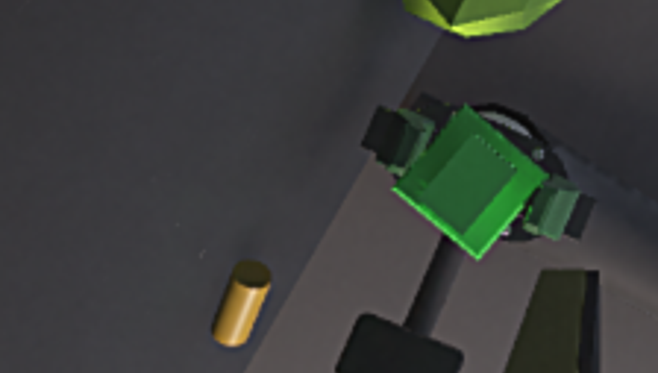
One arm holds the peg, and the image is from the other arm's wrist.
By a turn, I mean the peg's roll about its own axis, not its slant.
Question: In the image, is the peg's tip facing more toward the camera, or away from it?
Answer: Toward
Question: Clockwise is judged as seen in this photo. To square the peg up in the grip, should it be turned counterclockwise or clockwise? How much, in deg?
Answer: 17° counterclockwise
